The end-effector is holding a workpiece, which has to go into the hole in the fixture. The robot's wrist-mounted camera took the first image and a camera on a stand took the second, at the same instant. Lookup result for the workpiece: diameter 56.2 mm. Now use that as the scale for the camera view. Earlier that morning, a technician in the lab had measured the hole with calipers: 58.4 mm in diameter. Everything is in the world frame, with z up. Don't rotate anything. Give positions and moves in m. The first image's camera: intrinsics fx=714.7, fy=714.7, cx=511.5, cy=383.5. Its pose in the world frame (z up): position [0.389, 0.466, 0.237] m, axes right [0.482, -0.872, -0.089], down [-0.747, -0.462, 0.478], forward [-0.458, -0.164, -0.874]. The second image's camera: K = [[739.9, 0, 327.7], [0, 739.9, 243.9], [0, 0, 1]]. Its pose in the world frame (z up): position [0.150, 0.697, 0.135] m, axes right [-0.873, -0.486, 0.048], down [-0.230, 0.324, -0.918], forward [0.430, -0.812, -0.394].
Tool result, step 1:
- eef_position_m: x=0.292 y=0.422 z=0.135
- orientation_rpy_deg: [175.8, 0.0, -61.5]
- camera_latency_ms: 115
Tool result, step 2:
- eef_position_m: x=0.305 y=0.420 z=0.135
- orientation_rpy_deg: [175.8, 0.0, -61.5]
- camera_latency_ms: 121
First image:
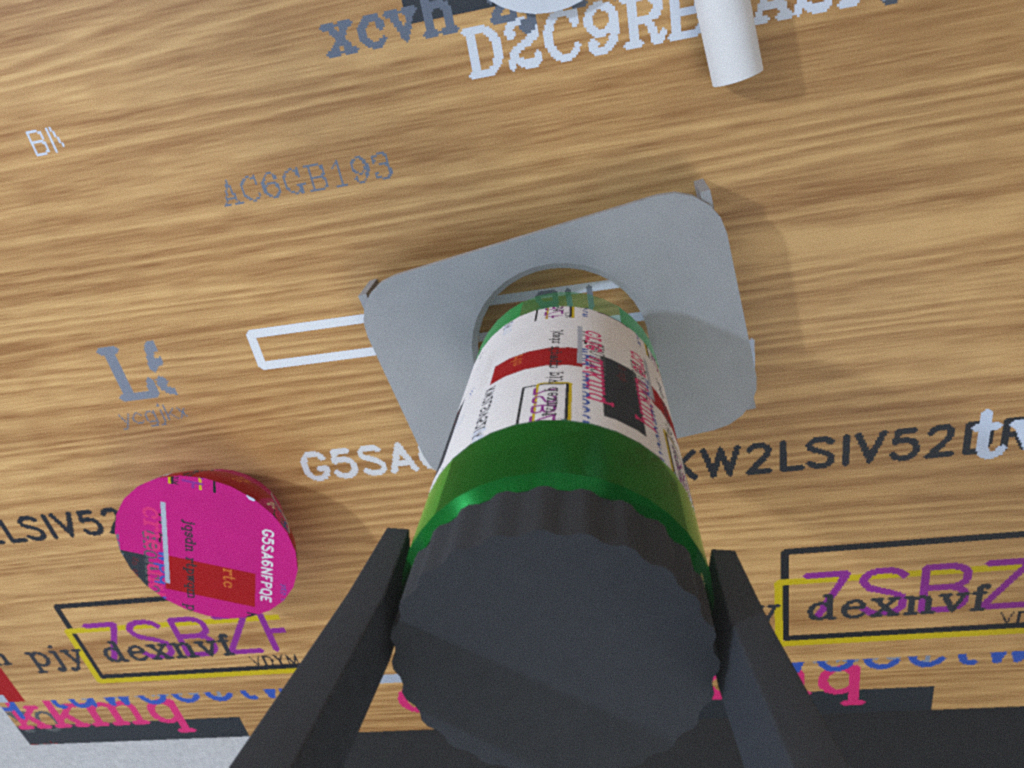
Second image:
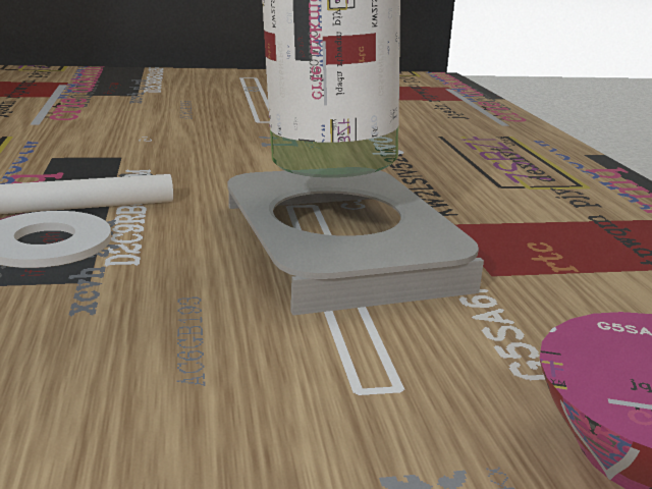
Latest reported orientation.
[175.8, 0.0, -61.5]
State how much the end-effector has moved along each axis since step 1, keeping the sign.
x=0.013 y=-0.002 z=0.000
